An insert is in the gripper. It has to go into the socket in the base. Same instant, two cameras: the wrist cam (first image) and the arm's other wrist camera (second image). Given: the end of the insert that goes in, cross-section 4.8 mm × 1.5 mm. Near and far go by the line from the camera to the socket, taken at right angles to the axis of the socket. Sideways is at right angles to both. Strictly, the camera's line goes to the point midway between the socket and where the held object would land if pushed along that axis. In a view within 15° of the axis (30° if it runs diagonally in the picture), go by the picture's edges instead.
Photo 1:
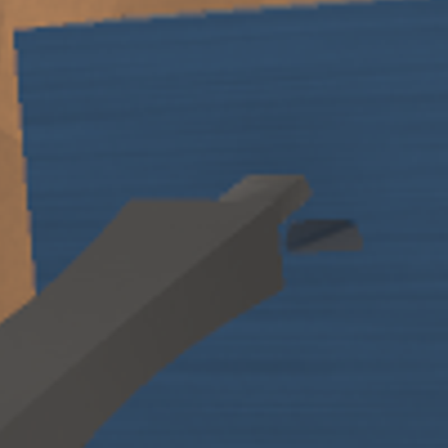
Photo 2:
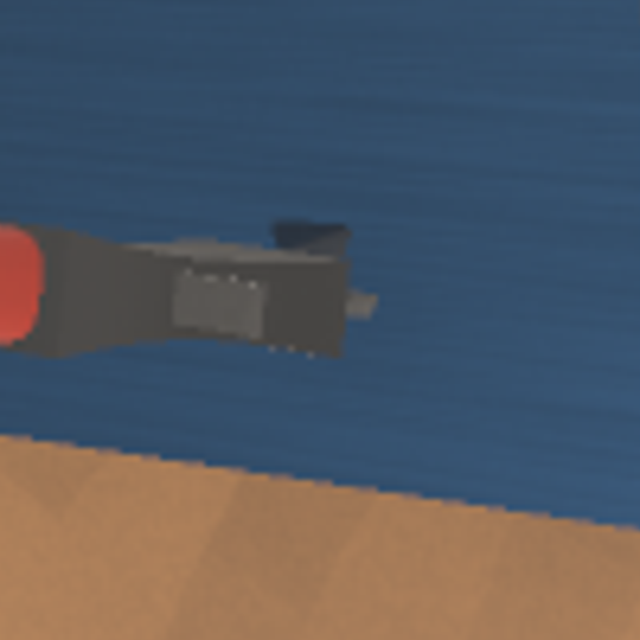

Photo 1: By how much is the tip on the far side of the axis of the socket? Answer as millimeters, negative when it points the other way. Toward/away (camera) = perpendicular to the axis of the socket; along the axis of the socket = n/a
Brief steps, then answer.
Photo 1: tip at (277, 185), socket at (323, 235)
Photo 2: tip at (341, 302), socket at (310, 238)
Let g be the gap along the axis, d the offset away from photo 1's camera, and s the offset downward in photo 1
s ≈ -4.2 mm
In photo 1 it looks 1.4 mm out along the axis: 0.35 g + 0.94 d + 0.04 s = 1.4
In photo 2 it looks -0.5 mm out along the axis: 0.37 g - 0.92 d - 0.09 s = -0.5
Solving: g = 0.9 mm, d = 1.3 mm
Final answer: 1.3
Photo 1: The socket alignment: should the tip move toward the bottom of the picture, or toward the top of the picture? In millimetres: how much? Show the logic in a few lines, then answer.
Tip at (277, 185), socket at (323, 235)
Gap along the axis ≈ 1.0 mm
Pushed straight in, it lands at (283, 183)
Its miss has a component of 63.1 px toward the top of the picture
Scale that way ≈ 15.16 px/mm
Offset = 63.1 / 15.16 = 4.2 mm
Final answer: down, 4.2 mm
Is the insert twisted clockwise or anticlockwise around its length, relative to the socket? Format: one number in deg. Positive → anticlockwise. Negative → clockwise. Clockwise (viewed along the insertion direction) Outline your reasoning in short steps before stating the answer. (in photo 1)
Across its tip, its midline runs from (276, 174) to (278, 196)
Matched to the socket, that would run from (276, 174) to (279, 196)
So it's rolled about 2° clockwise
Final answer: -2
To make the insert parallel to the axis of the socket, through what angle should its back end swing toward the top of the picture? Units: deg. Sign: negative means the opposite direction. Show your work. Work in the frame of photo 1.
Tip at (277, 185)
30 mm back along its center line: (95, 334)
If it were straight, that would be at (88, 247)
The difference has a component of 84.2 px toward the bottom of the picture
At about 18.33 px/mm, that's 84.2 / 18.33 = 4.6 mm
Its back end leans asin(4.6 / 30) = 9° that way, so its tip points toward the top of the picture
Final answer: 9
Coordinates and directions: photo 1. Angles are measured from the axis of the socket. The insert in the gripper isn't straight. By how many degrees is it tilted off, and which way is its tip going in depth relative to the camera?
3°, tip toward the camera
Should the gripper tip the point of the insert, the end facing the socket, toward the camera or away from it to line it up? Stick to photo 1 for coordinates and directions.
Away from it
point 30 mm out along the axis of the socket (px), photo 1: (143, 308)
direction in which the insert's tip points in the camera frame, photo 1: [0.47, -0.27, 0.84]
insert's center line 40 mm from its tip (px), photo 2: (78, 285)
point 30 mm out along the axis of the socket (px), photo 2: (115, 308)
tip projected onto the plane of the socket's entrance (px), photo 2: (347, 299)
